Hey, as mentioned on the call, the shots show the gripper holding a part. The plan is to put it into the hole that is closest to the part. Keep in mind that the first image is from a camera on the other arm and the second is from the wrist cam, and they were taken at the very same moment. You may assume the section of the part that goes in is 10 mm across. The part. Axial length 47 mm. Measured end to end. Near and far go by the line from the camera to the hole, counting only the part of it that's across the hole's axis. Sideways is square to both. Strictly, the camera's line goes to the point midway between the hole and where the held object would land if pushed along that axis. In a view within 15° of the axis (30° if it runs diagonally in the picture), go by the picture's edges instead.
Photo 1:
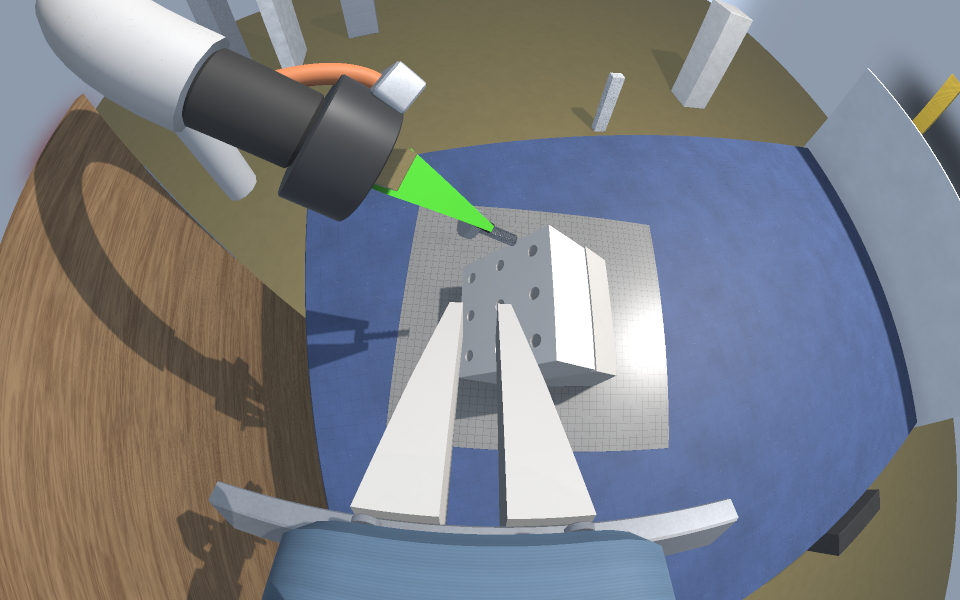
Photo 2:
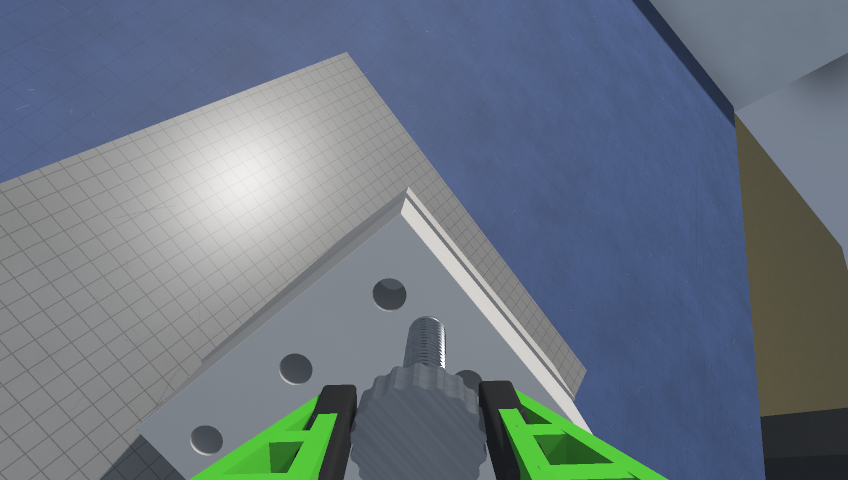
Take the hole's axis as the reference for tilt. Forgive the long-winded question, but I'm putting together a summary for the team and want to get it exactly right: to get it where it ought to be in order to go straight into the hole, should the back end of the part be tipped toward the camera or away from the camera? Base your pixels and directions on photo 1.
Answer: Toward
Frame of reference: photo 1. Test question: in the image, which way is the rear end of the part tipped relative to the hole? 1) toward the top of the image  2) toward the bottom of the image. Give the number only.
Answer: 2
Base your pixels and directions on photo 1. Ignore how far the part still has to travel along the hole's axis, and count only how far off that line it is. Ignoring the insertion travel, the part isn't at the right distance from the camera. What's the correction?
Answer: Move it farther from the camera.
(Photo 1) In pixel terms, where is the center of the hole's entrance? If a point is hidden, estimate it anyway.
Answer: (532, 250)
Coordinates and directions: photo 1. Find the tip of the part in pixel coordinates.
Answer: (513, 240)
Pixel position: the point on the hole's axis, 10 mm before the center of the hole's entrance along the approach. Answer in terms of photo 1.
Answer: (525, 246)
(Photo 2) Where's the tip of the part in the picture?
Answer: (427, 332)
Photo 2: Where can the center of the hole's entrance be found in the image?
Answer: (389, 294)
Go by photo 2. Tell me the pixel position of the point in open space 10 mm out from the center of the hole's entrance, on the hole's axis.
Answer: (387, 303)
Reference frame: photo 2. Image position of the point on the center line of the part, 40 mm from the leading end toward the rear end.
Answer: (419, 422)
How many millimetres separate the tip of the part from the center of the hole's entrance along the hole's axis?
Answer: 34.4 mm
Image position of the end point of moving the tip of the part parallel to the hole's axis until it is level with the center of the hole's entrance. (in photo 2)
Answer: (425, 296)
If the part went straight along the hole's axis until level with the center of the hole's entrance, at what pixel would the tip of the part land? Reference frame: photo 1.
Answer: (540, 255)
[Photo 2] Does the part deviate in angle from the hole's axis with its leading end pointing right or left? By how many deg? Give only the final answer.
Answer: right, 2.4 degrees
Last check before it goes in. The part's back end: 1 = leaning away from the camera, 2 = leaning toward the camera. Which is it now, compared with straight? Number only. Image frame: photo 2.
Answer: 1
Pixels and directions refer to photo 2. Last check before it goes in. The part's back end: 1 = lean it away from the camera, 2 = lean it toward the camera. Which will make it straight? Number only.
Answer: 2
